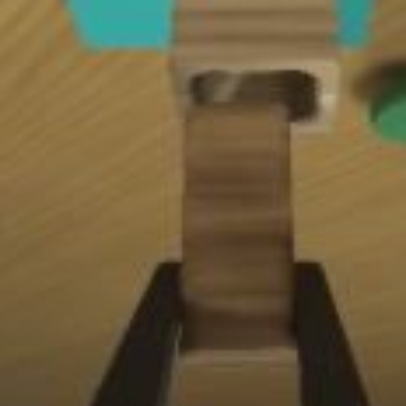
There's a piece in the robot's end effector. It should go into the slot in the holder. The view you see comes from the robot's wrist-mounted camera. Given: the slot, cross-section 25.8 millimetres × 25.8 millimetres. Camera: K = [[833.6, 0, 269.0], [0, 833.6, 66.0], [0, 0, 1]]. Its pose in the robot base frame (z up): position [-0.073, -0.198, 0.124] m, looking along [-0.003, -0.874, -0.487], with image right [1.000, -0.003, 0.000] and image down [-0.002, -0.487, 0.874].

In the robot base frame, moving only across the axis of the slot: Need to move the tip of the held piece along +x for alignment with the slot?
Yes
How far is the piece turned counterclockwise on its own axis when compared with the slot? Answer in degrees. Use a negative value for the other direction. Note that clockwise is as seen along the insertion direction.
0
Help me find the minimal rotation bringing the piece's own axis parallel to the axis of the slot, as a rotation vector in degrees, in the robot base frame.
[-2, -1, 0]
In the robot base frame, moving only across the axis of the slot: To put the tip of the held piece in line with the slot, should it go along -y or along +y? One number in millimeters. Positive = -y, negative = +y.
4.0
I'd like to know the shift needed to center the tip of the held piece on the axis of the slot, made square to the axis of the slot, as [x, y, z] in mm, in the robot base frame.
[3.5, -4.0, 0.0]
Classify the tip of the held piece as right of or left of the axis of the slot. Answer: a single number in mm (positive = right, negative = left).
-3.6
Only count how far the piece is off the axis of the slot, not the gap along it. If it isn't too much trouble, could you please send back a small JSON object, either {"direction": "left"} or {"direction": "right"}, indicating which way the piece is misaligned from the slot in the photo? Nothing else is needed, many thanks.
{"direction": "left"}
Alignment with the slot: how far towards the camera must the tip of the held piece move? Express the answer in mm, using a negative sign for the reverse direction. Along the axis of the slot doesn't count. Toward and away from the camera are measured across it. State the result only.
-3.9
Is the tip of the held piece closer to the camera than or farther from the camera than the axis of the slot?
Closer
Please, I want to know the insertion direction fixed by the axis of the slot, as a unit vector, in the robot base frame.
[0.00, 0.00, -1.00]
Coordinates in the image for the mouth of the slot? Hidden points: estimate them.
x=255, y=101
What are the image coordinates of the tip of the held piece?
x=238, y=121
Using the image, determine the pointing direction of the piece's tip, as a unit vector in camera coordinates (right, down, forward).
[-0.02, -0.89, 0.46]
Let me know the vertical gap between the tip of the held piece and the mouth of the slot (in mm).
6.7
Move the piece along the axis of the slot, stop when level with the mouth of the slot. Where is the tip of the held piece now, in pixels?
x=238, y=92
